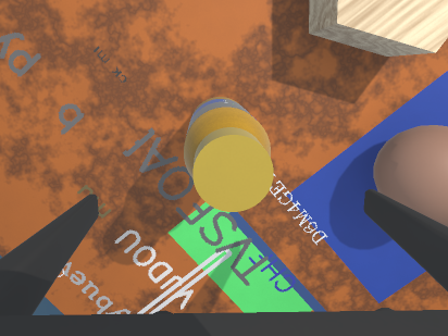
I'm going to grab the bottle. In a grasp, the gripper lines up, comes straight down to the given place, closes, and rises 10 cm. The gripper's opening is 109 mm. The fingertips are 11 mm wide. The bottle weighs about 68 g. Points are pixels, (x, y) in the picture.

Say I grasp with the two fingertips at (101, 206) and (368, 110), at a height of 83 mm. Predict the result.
It's held firmly, and lifts cleanly.
